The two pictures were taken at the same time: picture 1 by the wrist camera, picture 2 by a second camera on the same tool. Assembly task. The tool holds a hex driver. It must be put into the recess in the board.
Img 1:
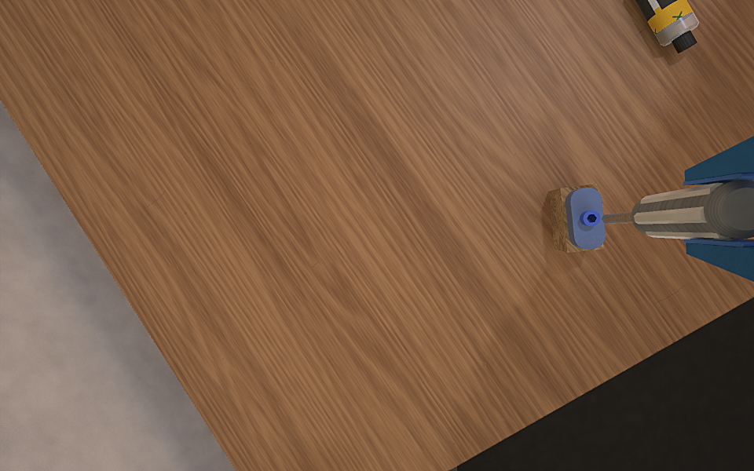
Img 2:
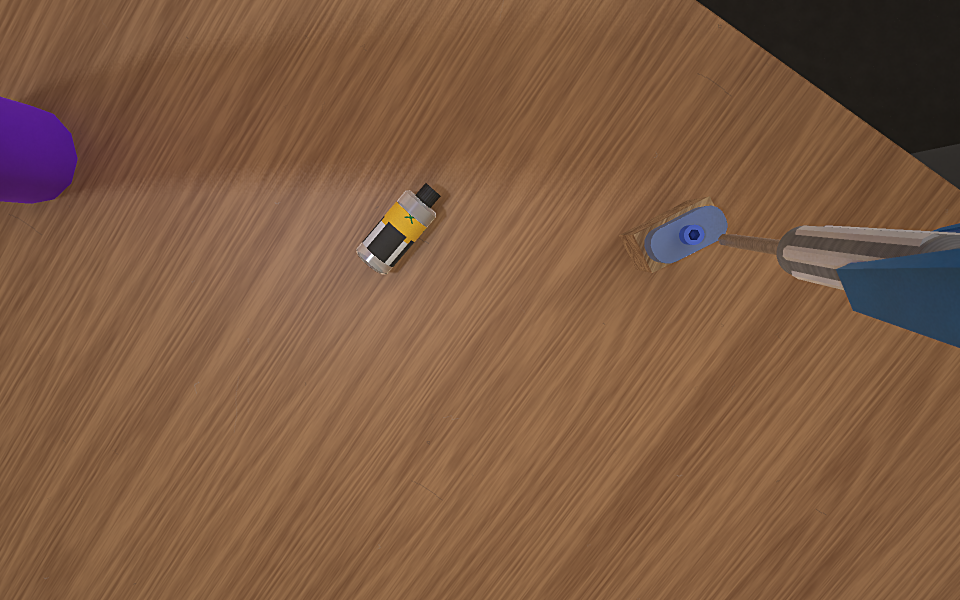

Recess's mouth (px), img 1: (591, 218)
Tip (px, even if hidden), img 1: (606, 218)
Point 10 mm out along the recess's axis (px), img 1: (596, 218)
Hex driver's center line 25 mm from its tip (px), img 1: (618, 218)
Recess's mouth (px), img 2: (694, 234)
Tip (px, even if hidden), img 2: (723, 239)
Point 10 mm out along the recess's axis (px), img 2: (700, 234)
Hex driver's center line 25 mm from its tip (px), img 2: (744, 242)
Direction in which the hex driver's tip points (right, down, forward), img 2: [0.04, -0.18, 0.98]
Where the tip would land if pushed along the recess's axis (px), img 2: (696, 239)
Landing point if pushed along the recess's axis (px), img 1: (587, 218)
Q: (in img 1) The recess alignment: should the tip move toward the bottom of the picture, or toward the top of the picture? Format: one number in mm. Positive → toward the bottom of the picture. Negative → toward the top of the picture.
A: -0.4
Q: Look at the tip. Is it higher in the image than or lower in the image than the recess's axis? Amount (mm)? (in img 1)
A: Lower, 0.4 mm
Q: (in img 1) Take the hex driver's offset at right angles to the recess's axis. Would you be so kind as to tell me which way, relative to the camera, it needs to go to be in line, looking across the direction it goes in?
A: Away from the camera
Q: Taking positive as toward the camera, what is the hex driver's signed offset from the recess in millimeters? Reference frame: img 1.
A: +3.3 mm
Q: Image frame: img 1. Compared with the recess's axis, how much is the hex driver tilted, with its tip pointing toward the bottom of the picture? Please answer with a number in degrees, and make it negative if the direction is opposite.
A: 1.4
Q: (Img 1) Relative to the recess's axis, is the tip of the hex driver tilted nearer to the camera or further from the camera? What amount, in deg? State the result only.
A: Further, 3.2 degrees
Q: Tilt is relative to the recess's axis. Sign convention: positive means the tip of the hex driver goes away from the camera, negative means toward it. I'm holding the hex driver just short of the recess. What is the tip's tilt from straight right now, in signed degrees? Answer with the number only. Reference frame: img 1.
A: 3.2
